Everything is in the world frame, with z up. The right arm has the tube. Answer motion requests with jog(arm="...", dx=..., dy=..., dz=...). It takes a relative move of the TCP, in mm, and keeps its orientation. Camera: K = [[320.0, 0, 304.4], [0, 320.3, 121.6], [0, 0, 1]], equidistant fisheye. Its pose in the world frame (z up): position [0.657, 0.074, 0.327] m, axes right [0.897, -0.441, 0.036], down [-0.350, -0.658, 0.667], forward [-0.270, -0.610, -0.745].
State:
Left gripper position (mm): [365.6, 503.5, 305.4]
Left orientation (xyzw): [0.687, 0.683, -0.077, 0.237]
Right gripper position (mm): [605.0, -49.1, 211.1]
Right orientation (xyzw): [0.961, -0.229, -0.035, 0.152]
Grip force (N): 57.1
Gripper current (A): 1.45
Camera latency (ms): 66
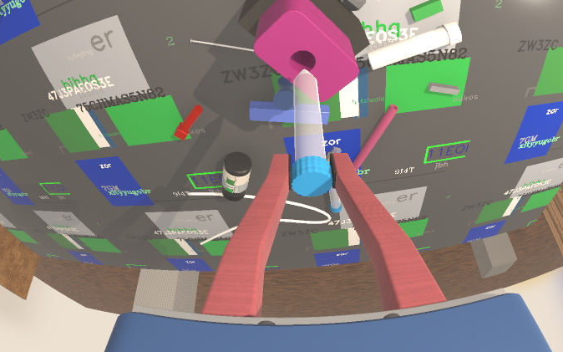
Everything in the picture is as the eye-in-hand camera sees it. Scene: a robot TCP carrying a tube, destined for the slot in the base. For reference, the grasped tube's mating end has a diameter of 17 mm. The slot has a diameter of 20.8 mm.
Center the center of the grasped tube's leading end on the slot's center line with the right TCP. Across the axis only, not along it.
jog(arm="right", dx=-0.8, dy=0.5, dz=0.0)
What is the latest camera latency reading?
66 ms
